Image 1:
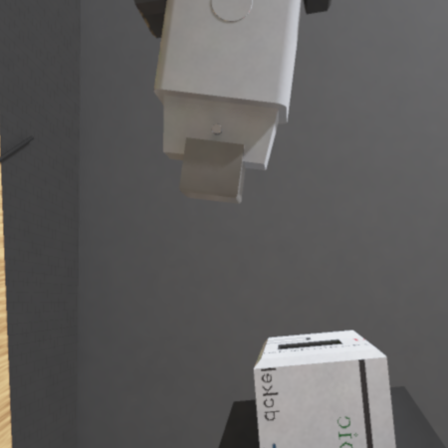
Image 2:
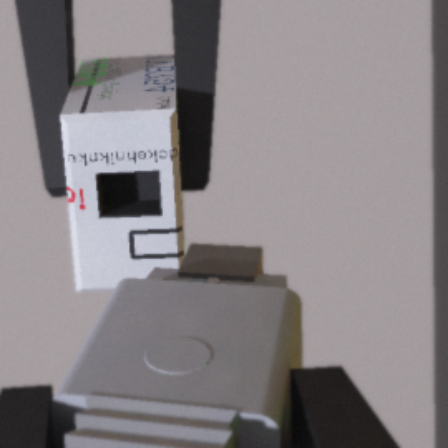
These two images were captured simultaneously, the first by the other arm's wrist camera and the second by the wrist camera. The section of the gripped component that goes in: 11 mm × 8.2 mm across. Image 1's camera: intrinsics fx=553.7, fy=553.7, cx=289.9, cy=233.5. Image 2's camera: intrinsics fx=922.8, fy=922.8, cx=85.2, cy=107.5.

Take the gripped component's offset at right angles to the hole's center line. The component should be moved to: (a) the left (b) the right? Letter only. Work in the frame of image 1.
b
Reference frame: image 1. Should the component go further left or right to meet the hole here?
right
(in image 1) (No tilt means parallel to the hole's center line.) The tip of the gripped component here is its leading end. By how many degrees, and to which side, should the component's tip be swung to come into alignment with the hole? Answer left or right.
12 degrees, right
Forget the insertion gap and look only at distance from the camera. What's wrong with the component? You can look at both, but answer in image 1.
Too far from the camera.
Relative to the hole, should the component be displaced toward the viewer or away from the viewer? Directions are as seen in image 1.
Toward the viewer
